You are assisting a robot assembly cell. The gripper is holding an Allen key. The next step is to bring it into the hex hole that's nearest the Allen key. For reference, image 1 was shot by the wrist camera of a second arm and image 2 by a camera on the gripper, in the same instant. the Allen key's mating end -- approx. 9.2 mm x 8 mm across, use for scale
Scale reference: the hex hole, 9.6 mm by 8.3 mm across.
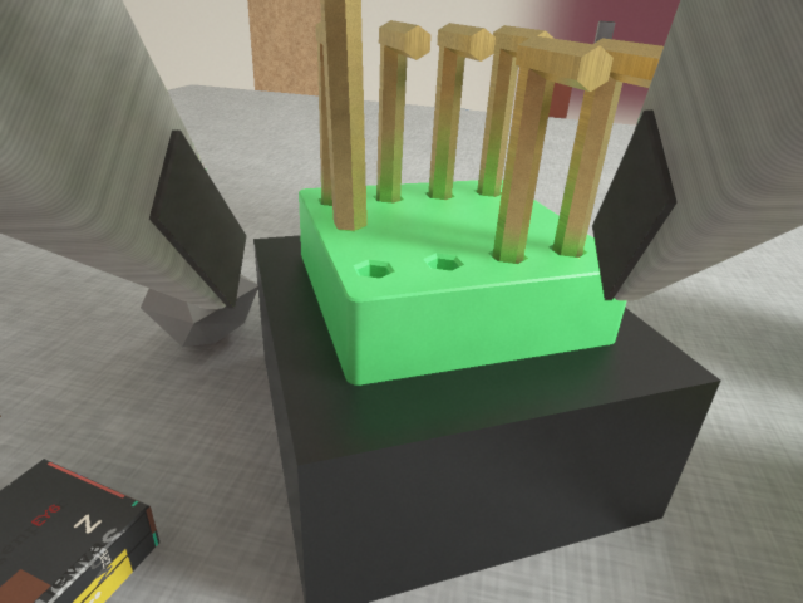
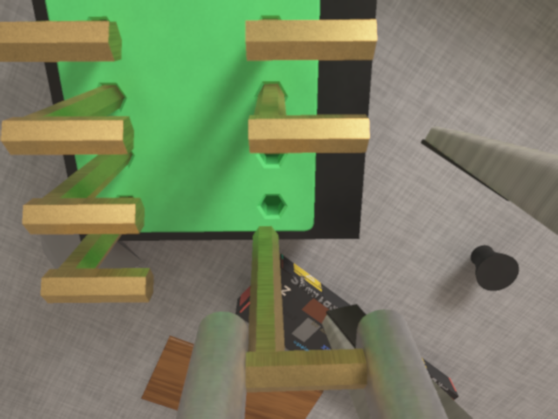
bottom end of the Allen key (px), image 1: (350, 225)
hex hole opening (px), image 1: (373, 268)
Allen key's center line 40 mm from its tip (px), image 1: (343, 61)
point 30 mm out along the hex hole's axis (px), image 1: (376, 159)
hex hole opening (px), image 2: (272, 206)
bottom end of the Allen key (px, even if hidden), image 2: (265, 234)
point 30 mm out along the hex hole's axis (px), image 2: (271, 242)
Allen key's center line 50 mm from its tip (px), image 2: (265, 327)
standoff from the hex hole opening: 12.1 mm
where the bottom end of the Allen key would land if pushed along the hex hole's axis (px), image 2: (266, 221)
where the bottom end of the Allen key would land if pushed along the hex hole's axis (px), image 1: (350, 266)
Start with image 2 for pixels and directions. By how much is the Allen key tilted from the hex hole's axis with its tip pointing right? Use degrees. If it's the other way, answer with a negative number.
-1
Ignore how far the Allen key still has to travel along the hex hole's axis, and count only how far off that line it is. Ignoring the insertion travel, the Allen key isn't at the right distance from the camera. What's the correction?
Bring it closer to the camera.
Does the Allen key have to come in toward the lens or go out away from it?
in
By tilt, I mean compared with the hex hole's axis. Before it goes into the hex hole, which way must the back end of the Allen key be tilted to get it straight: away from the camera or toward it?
The back end must be tilted 3° toward the camera.
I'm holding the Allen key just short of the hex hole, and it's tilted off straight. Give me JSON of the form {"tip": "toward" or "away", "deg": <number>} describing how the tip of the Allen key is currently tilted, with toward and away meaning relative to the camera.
{"tip": "toward", "deg": 3}
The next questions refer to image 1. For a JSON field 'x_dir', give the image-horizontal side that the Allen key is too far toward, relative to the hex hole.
left
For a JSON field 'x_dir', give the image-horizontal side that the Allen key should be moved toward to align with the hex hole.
right
